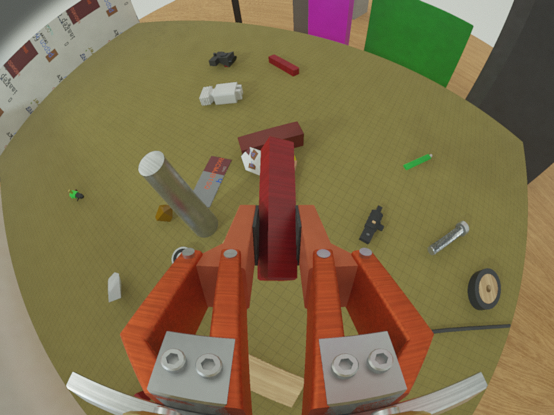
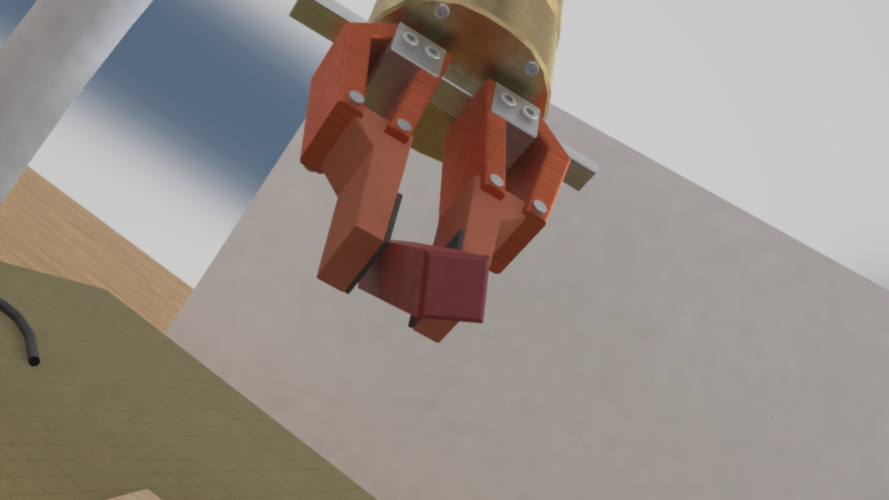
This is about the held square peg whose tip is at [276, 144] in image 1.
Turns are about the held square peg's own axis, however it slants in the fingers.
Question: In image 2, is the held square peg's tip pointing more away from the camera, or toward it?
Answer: Toward

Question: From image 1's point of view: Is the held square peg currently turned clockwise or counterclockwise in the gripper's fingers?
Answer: Clockwise

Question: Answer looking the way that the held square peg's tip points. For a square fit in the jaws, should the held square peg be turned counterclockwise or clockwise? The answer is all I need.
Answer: Counterclockwise
